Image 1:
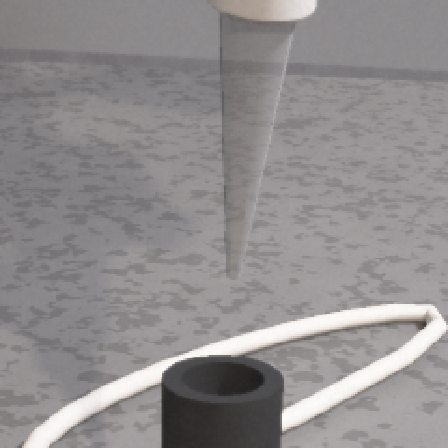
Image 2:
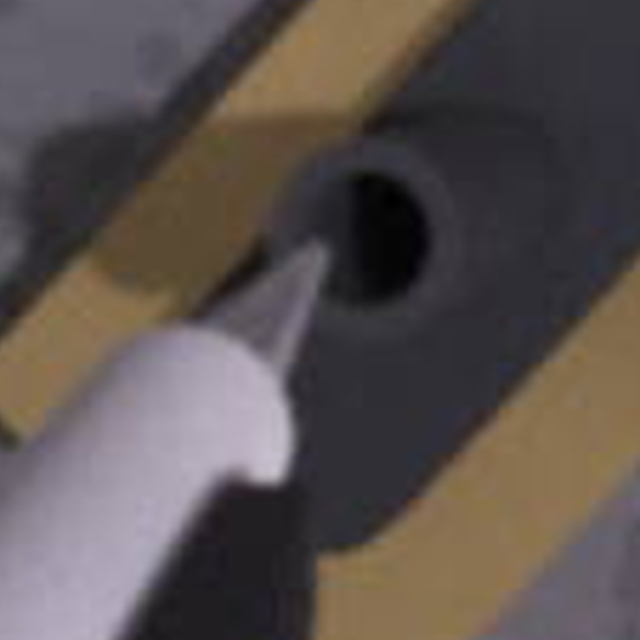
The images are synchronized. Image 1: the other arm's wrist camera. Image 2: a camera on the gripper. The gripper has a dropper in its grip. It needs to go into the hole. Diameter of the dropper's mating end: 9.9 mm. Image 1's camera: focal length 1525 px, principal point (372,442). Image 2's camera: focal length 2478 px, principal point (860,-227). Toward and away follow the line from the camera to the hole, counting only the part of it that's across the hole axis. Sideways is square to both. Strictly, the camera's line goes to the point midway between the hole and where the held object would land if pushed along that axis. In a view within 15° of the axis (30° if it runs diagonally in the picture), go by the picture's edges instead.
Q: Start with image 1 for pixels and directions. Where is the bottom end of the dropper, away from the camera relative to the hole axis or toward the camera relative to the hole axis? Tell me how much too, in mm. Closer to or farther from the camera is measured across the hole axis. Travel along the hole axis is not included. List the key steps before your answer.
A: Image 1: leading end at (233,276), hole at (223,378)
Image 2: leading end at (316,252), hole at (364,238)
Let g be the gap along the axis, d the offset away from image 1's camera, and s the offset to the right in image 1
s ≈ 1.1 mm
In image 1 it looks 14.3 mm out along the axis: 0.92 g + 0.4 d = 14.3
In image 2 it looks -0.4 mm across the axis (down is positive): -0.99 d + 0.12 s = -0.4
Solving: g = 15.3 mm, d = 0.5 mm
Final answer: Away, 0.5 mm
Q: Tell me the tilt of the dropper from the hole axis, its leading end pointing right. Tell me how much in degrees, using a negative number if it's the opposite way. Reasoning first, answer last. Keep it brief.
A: Leading end at (233,276)
30 mm back along its center line: (252,73)
If it were straight, that would be at (238,59)
The difference has a component of 13.8 px right
At about 7.75 px/mm, that's 13.8 / 7.75 = 1.8 mm
Its tail end leans asin(1.8 / 30) = 3° that way, so its leading end points left
Final answer: -3
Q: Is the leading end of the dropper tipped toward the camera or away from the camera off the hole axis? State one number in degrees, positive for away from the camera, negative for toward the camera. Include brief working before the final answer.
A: If it were straight, the dropper would be seen about 70° from end-on
It's seen about 60° from end-on
Its tail end leans 70 - 60 = 10° toward the camera, so its leading end points away from the camera
Final answer: 10
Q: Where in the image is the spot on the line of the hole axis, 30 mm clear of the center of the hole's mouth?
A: (227,174)
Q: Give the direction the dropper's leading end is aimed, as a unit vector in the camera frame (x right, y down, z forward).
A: [-0.14, 0.80, 0.58]
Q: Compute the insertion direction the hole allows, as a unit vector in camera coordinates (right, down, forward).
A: [-0.06, 0.90, 0.44]
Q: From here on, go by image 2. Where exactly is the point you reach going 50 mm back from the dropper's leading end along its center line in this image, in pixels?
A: (135,493)
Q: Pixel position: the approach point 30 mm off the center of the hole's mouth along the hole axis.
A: (241,289)
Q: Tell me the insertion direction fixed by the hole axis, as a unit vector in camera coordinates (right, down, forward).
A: [0.11, 0.06, 0.99]
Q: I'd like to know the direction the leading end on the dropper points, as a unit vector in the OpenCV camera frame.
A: [0.00, -0.10, 1.00]
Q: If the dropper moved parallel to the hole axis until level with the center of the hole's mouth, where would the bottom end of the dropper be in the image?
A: (374,229)
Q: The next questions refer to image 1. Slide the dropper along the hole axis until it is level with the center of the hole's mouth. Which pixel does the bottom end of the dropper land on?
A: (230,376)
